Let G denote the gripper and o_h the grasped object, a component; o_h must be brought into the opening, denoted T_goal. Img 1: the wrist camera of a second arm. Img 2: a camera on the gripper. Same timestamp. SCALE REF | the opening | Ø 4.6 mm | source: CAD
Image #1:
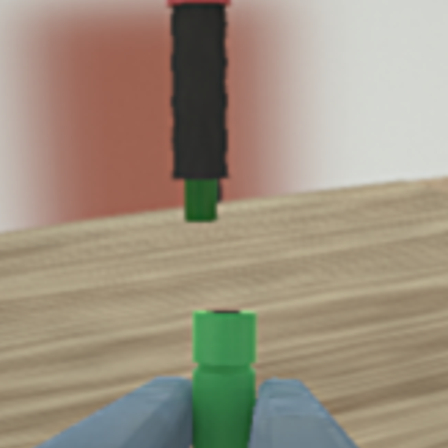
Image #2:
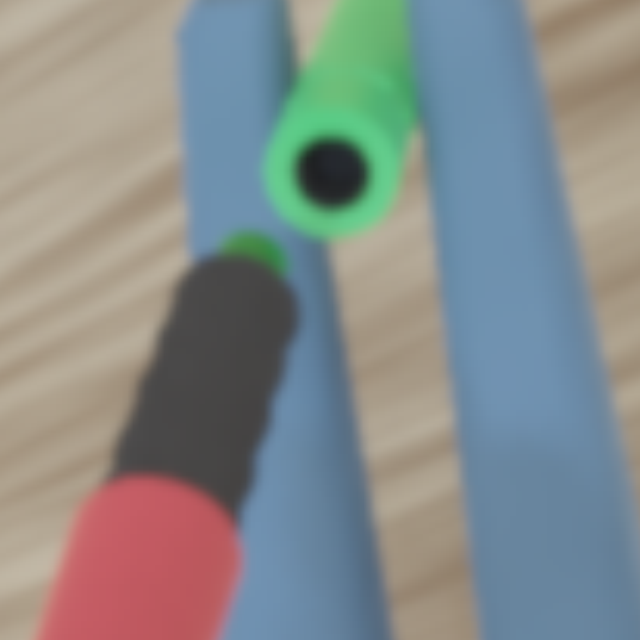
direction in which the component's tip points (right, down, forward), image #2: [0.17, -0.66, 0.73]
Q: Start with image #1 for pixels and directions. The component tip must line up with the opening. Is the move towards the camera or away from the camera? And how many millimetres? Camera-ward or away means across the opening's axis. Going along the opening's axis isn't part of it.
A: away, 0.4 mm
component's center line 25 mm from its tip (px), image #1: (198,24)
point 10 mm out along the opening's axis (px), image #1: (225,233)
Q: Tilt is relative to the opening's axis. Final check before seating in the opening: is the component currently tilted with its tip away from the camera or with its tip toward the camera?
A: It is tilted with its tip 7° away from the camera.
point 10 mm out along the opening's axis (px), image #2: (308,236)
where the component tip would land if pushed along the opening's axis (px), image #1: (200,311)
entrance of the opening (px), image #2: (331,173)
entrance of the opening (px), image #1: (224,311)
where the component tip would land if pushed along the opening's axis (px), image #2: (282,187)
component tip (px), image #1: (201,221)
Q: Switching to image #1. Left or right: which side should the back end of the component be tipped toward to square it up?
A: Right
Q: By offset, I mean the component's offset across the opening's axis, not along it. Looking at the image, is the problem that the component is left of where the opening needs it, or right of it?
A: It's left of it.
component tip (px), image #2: (252,261)
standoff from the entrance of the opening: 11.5 mm
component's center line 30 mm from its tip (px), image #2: (144,584)
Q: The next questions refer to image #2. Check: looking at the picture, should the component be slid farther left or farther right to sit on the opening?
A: Farther right
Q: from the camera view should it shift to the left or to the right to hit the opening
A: to the right
